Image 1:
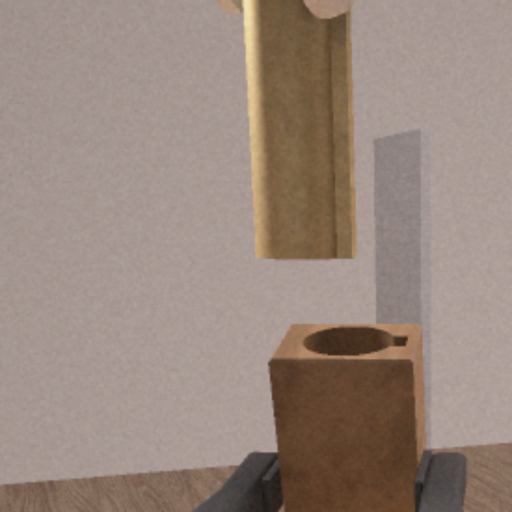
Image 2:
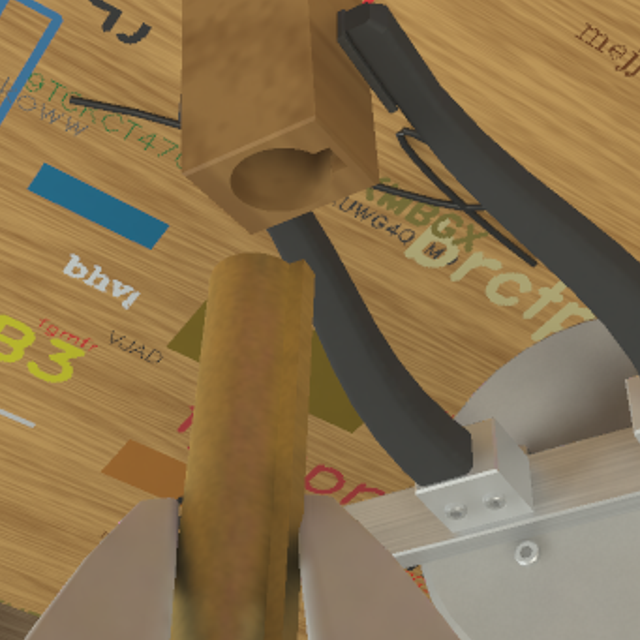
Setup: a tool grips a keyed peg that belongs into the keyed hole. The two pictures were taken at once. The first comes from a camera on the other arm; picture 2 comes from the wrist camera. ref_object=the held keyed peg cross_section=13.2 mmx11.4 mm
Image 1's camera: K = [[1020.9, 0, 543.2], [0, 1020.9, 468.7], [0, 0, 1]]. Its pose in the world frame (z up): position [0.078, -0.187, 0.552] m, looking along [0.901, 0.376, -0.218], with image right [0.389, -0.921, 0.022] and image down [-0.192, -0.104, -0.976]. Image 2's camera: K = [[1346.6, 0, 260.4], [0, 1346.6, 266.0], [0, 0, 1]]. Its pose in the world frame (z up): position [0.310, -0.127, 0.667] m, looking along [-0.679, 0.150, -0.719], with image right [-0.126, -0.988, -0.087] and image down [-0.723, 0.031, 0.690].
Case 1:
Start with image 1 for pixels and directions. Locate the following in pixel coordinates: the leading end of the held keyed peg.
(299, 256)

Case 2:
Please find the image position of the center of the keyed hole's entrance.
(348, 340)

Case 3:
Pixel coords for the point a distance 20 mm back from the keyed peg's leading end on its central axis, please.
(293, 100)

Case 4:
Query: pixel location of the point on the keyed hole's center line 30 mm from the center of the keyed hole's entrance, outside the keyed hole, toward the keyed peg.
(333, 120)

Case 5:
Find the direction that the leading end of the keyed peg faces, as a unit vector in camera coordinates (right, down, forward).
[-0.02, 0.96, 0.26]

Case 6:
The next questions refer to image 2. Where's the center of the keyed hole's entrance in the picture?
(281, 180)

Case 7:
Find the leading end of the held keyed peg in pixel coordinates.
(255, 284)

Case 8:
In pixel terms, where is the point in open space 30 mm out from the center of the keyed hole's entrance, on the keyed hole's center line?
(291, 389)

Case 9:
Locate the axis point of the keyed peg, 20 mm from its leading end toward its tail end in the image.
(243, 413)

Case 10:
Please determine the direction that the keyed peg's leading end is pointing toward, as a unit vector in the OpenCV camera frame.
[0.06, -0.72, 0.69]

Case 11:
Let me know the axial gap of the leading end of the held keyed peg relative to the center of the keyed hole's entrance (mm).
12.5

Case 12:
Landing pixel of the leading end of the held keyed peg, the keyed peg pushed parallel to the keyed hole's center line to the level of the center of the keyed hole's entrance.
(252, 203)

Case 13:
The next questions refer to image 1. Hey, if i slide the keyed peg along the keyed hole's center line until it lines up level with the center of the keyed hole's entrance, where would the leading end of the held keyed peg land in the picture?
(307, 344)

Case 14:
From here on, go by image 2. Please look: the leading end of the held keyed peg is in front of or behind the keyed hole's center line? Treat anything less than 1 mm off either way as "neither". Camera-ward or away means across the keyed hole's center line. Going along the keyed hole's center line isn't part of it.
Behind

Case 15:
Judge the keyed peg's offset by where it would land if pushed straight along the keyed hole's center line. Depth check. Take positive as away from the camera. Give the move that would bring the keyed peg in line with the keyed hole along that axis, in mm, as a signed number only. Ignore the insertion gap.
-4.5

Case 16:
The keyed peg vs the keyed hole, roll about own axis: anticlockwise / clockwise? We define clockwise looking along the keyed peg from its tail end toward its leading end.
Clockwise

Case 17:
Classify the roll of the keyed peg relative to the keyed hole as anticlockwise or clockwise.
Clockwise

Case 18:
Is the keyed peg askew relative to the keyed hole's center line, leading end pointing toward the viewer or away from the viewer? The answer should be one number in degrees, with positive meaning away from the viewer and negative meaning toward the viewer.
+10
